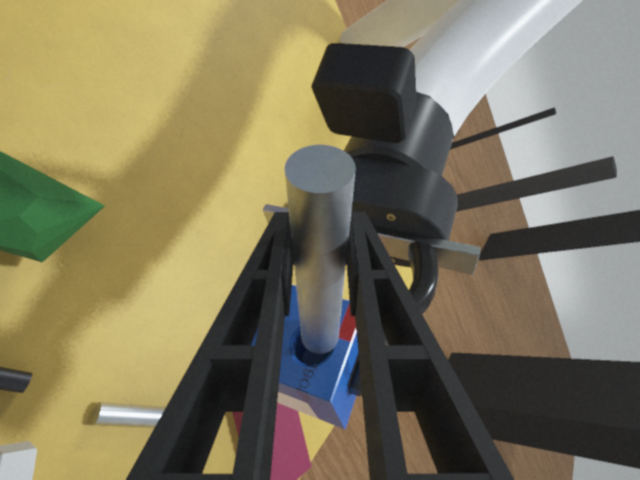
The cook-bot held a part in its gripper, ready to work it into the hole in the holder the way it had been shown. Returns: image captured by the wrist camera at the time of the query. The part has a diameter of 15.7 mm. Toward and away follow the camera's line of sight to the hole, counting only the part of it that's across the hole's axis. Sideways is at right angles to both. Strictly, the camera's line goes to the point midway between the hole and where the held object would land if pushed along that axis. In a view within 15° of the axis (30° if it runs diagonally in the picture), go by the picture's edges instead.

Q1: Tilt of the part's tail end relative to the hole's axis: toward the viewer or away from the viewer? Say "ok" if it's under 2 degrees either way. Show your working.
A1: Tip at (319, 335)
50 mm back along its center line: (319, 272)
If it were straight, that would be at (295, 272)
The difference has a component of 8.1 px toward the viewer
At about 2.65 px/mm, that's 8.1 / 2.65 = 3.1 mm
Its tail end leans asin(3.1 / 50) = 4° that way, so its tip points away from the viewer
Final answer: toward
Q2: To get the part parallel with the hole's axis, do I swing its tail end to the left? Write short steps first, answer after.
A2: Tip at (319, 335)
50 mm back along its center line: (319, 272)
If it were straight, that would be at (295, 272)
The difference has a component of 22.7 px to the right
At about 3.17 px/mm, that's 22.7 / 3.17 = 7.2 mm
Its tail end leans asin(7.2 / 50) = 8° that way, so its tip points to the left
Final answer: yes
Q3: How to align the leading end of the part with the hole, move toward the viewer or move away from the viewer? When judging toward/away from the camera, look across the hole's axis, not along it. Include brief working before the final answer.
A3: Tip at (319, 335), hole at (311, 343)
Gap along the axis ≈ 2.0 mm
Pushed straight in, it lands at (320, 337)
Its miss has a component of 2.3 px away from the viewer
Scale that way ≈ 2.22 px/mm
Offset = 2.3 / 2.22 = 1.0 mm
Final answer: toward
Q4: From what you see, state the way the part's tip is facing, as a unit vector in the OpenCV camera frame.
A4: [0.00, 0.60, 0.80]
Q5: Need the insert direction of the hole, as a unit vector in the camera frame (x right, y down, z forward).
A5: [0.16, 0.59, 0.79]
